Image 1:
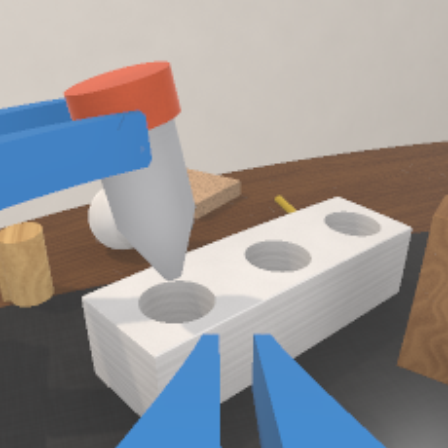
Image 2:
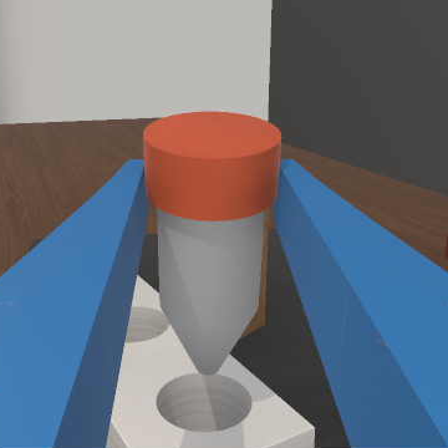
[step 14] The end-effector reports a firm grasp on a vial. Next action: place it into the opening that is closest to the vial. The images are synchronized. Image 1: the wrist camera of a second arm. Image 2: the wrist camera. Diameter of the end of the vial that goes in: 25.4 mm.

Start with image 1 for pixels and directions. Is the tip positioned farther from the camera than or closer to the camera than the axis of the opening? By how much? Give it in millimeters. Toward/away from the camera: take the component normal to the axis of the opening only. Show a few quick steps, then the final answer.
Image 1: tip at (172, 275), opening at (176, 300)
Image 2: tip at (207, 366), opening at (203, 399)
Let g be the gap along the axis, d the offset away from image 1's camera, and s the offset to the right in image 1
s ≈ -0.9 mm
In image 1 it looks 8.7 mm out along the axis: 0.84 g + 0.55 d = 8.7
In image 2 it looks 1.0 mm across the axis (right is positive): -1.0 d + 0.09 s = 1.0
Solving: g = 11.1 mm, d = -1.1 mm
=> 1.1 mm closer
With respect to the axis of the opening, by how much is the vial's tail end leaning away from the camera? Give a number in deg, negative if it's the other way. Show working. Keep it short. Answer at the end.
If it were straight, the vial would be seen about 60° from end-on
It's seen about 59° from end-on
Its tail end leans 60 - 59 = 1° closer to the camera, so its tip points farther from the camera
=> -1
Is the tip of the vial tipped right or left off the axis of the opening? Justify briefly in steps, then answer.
Tip at (172, 275)
50 mm back along its center line: (132, 134)
If it were straight, that would be at (166, 128)
The difference has a component of 33.9 px left
At about 3.46 px/mm, that's 33.9 / 3.46 = 9.8 mm
Its tail end leans asin(9.8 / 50) = 11° that way, so its tip points right
=> Right
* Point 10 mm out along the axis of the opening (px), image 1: (175, 276)
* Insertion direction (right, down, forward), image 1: [0.00, 0.77, 0.64]
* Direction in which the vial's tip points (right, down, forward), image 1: [0.19, 0.73, 0.66]
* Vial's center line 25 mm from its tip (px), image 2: (209, 292)
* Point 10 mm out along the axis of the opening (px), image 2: (204, 368)
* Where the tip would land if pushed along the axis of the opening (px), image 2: (207, 402)
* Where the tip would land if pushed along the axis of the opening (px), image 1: (174, 302)
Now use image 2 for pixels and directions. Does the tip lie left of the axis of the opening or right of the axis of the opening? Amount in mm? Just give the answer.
1.0 mm right
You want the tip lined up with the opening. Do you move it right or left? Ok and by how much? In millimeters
1.0 mm left
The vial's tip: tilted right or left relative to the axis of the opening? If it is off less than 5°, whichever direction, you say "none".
none
